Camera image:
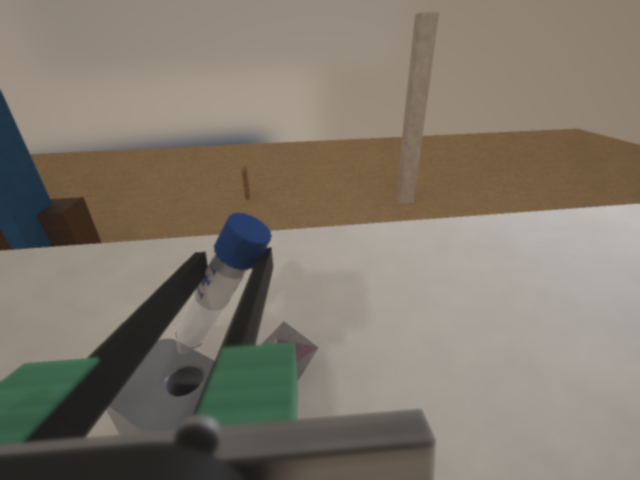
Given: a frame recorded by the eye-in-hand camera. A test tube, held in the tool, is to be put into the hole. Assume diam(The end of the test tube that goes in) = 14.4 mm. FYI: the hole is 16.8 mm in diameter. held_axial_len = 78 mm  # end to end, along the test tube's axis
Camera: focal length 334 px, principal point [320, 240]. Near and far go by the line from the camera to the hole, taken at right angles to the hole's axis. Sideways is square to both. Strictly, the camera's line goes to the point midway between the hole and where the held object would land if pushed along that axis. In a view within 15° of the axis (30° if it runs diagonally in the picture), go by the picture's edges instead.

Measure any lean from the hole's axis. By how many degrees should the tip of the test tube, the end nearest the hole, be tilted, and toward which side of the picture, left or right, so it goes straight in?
26° to the right
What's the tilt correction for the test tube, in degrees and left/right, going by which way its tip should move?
26° right
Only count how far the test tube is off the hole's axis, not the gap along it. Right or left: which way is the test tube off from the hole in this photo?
It's off to the right.
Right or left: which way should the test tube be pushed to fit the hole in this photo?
It should be pushed to the left.
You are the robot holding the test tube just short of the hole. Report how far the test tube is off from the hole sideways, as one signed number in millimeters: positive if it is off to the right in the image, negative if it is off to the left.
+3 mm
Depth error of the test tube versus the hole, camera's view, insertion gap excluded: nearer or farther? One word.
farther
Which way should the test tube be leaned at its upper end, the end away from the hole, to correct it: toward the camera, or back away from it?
Back away from it
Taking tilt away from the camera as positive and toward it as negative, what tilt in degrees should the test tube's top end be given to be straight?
+19°
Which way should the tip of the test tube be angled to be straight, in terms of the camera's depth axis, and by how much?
Toward the camera, 19°
